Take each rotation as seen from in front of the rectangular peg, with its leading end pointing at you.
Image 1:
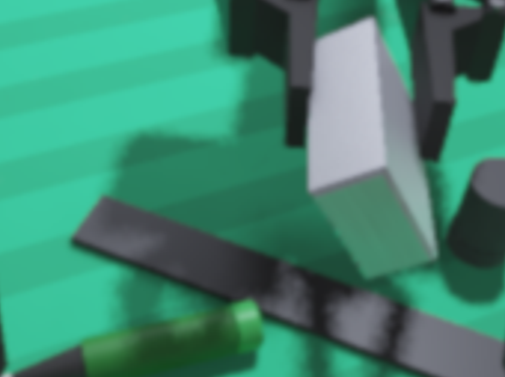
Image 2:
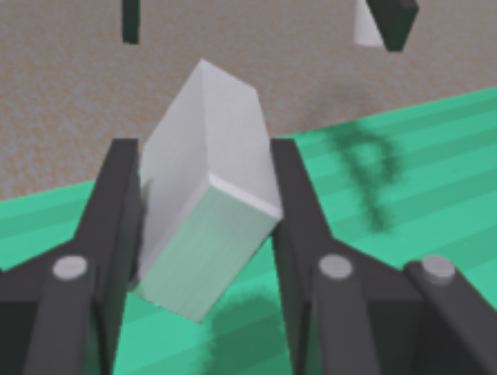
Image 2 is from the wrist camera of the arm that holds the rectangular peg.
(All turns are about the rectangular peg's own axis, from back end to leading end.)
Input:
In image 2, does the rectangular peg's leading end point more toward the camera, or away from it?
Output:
Away
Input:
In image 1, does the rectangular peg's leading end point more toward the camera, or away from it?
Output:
Toward
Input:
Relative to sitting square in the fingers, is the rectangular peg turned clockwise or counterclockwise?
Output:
Counterclockwise
